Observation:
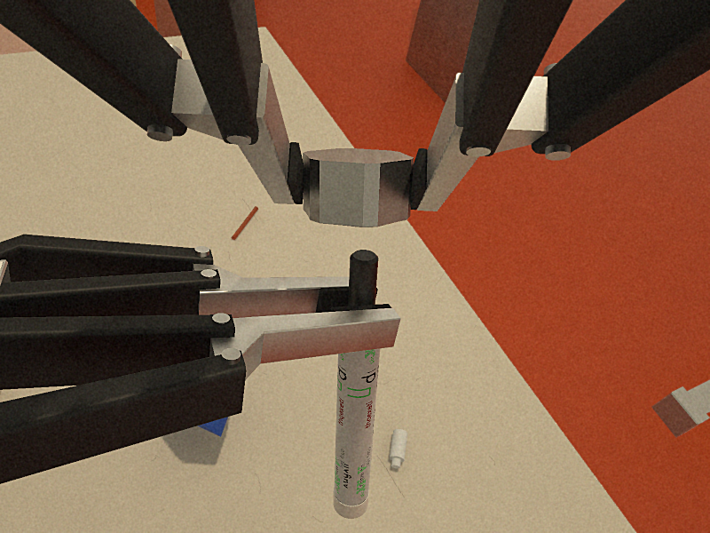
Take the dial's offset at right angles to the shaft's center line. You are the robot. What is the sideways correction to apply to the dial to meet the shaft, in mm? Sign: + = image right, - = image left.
+3.1 mm

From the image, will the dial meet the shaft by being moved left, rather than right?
No

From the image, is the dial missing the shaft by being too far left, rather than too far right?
Yes

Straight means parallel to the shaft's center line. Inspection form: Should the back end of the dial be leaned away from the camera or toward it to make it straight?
The back end should be leaned 12° toward the camera.

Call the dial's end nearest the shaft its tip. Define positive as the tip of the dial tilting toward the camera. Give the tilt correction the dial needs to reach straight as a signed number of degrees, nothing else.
-12

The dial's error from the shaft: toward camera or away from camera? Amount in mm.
Away from camera, 1.2 mm.
